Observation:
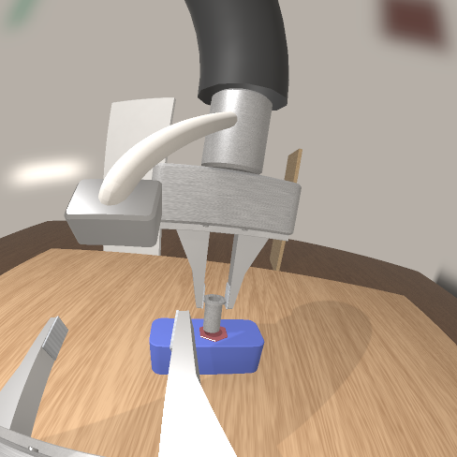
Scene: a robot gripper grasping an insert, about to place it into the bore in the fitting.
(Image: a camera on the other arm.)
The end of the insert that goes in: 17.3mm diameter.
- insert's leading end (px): [211, 328]
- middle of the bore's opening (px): [213, 331]
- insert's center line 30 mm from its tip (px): [214, 302]
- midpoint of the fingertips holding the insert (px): [213, 306]
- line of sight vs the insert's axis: 60.1°
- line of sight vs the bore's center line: 55.7°
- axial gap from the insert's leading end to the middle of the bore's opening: 4 mm
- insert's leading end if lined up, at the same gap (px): [213, 328]
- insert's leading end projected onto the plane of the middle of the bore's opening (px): [210, 331]
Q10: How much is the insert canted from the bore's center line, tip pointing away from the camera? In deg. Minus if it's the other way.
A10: -3.7
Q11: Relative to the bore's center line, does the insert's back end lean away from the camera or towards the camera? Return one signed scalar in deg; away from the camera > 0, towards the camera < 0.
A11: 3.7
